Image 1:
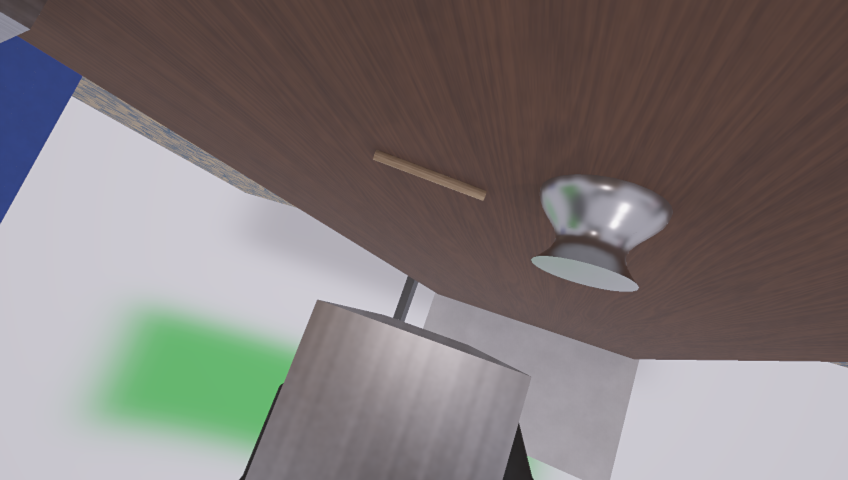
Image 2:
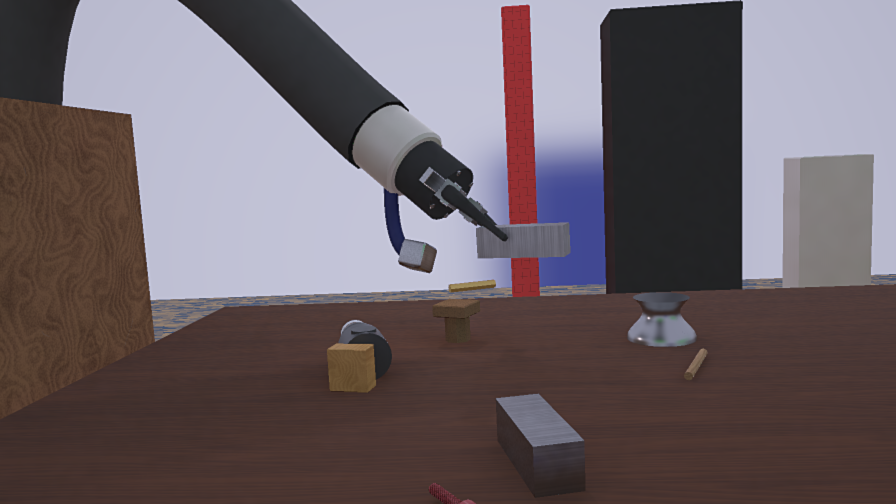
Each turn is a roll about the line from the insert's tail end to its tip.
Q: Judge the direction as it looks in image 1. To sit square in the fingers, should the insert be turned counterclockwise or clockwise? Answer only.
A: counterclockwise
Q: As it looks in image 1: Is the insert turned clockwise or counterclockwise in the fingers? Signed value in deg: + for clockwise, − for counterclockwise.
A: 19
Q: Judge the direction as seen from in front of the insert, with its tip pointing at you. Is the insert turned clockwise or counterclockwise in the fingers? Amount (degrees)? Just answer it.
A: counterclockwise, 19°
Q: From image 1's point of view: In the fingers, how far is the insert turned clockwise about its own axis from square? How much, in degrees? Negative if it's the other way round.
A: 19
